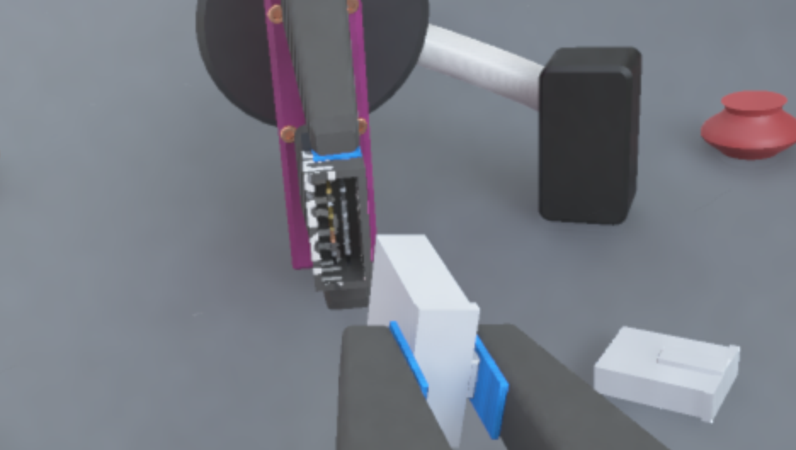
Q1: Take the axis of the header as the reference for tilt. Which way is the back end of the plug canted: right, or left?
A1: It's canted right.
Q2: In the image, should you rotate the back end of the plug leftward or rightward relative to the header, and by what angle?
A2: Leftward, 7°
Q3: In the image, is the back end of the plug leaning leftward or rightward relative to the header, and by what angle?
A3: Rightward, 7°
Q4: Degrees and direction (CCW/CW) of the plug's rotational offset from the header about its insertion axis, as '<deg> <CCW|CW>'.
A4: 9 CW
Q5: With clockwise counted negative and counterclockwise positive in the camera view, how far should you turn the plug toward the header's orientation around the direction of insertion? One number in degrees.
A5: +9°
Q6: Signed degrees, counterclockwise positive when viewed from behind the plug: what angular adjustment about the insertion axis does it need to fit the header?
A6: +9
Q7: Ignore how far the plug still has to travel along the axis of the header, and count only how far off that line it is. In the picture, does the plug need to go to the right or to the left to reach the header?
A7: It needs to go to the left.
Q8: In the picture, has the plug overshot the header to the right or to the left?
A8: It has overshot to the right.
